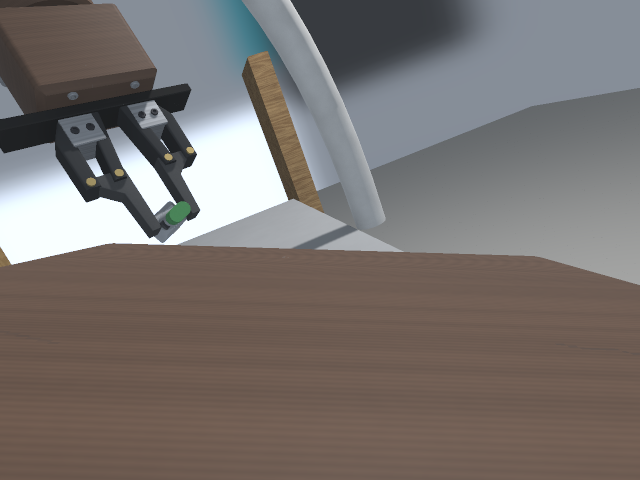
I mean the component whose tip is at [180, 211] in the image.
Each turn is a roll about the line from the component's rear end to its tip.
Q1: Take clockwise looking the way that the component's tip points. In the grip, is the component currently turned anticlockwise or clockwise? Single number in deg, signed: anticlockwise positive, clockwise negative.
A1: -20

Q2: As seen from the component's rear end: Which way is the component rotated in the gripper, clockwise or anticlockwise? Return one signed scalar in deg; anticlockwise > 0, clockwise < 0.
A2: -20
